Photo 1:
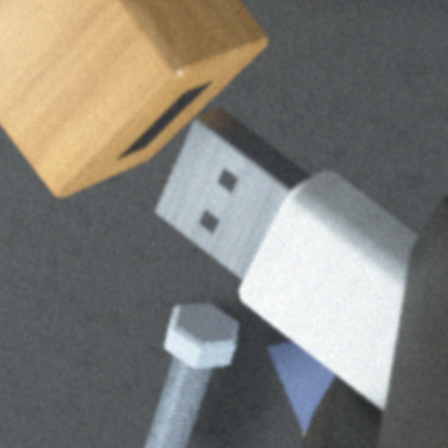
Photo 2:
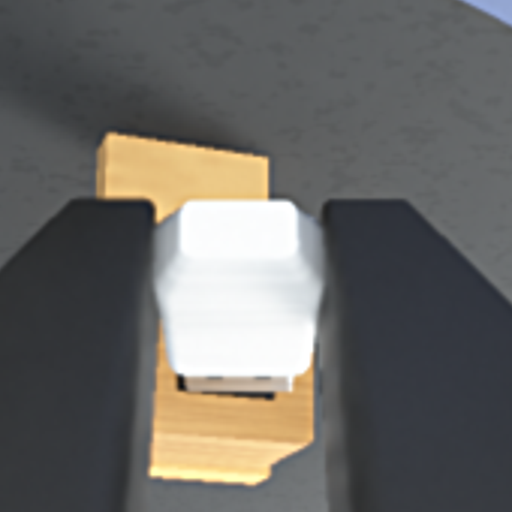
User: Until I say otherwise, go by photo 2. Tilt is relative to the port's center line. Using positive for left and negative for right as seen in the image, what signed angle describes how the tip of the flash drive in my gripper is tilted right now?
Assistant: -20°

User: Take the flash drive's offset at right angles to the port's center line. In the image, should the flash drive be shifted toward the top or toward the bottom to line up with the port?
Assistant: Toward the top

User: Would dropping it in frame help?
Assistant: No

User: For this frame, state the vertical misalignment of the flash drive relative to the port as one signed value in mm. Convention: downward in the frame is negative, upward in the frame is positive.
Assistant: -0.7 mm
